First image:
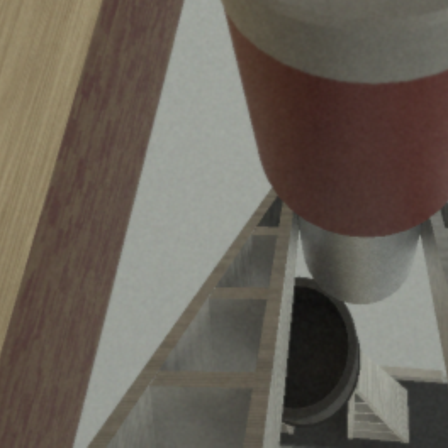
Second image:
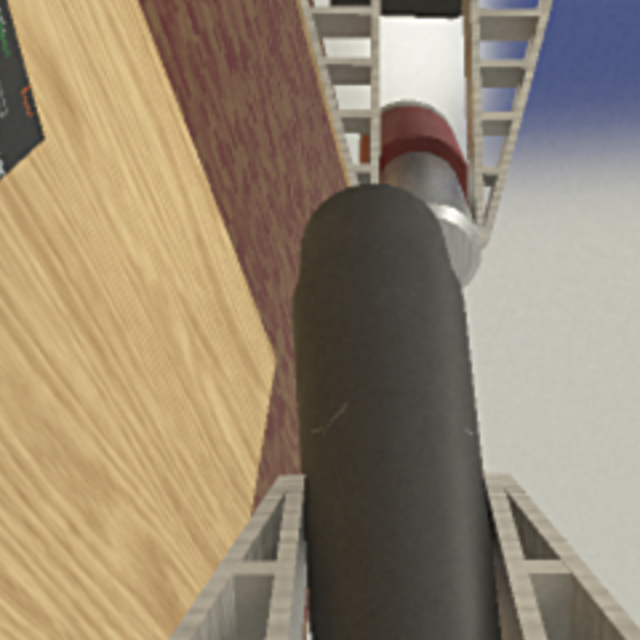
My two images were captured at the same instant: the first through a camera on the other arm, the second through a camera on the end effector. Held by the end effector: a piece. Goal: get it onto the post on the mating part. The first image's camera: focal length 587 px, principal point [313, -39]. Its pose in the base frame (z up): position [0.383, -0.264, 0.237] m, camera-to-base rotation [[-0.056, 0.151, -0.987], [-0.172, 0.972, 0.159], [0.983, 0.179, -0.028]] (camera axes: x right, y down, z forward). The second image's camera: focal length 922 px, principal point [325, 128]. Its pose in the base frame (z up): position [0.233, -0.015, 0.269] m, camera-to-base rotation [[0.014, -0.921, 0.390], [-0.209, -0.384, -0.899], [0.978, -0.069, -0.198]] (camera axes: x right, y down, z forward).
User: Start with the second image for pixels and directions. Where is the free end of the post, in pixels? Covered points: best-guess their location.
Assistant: [431, 256]

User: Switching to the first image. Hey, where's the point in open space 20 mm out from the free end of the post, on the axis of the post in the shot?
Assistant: [357, 278]

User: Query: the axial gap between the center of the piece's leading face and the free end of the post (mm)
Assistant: 24.9

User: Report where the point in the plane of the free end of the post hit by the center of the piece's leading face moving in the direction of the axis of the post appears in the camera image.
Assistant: [287, 310]

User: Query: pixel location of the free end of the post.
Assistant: [358, 245]

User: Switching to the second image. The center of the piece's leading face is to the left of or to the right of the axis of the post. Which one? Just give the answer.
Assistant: left

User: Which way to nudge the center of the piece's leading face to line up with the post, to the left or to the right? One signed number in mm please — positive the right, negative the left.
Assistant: 10.6

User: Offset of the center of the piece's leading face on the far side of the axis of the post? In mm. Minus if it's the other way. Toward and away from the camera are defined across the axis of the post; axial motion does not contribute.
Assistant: -12.9

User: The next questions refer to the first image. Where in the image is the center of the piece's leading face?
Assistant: [296, 343]

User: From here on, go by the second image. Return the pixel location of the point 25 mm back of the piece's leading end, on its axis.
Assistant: [379, 324]

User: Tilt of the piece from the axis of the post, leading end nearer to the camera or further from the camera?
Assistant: nearer

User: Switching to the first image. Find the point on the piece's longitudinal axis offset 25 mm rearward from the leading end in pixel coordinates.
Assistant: [305, 358]

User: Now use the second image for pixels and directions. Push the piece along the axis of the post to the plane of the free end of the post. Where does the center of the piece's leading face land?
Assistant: [370, 203]

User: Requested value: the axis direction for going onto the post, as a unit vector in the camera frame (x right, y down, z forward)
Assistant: [0.03, -0.24, 0.97]

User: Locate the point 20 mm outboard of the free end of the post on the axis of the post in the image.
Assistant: [440, 297]

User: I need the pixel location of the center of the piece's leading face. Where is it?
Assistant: [372, 249]
